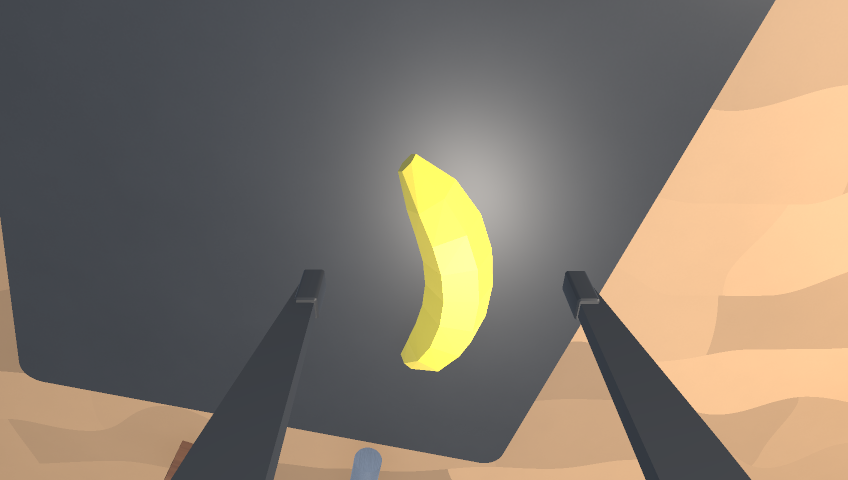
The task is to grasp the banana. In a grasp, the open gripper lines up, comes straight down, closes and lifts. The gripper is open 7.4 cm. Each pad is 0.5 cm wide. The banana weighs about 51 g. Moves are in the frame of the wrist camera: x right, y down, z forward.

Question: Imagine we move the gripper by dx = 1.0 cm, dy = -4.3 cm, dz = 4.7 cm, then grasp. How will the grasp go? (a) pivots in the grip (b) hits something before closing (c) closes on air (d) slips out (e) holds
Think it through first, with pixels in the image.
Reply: Open fingertips: (372, 164) and (555, 165)
Their height above the table: 0.9 cm
Way in: clear.
The fingers overlap it by 0.4 cm from their tips.
They meet a corner or a slope.
That's too steep for friction to hold.
Answer: d

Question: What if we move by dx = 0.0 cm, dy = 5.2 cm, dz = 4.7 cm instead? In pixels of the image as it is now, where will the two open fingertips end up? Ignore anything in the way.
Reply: (348, 400) and (531, 400)

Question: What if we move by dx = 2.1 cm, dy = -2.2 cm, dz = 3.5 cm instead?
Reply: (399, 212) and (594, 214)

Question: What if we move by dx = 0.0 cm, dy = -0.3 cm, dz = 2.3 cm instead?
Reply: (338, 266) and (545, 267)

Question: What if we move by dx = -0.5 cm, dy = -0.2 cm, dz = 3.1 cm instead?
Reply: (327, 267) and (526, 268)

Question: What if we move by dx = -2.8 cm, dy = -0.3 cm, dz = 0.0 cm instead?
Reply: (236, 270) and (475, 271)

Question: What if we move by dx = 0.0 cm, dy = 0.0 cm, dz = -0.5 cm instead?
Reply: (322, 280) and (568, 281)

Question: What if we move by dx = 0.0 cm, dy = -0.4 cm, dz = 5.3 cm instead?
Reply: (350, 258) and (528, 259)

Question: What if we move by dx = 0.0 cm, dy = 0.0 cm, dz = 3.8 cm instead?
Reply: (344, 271) and (536, 272)
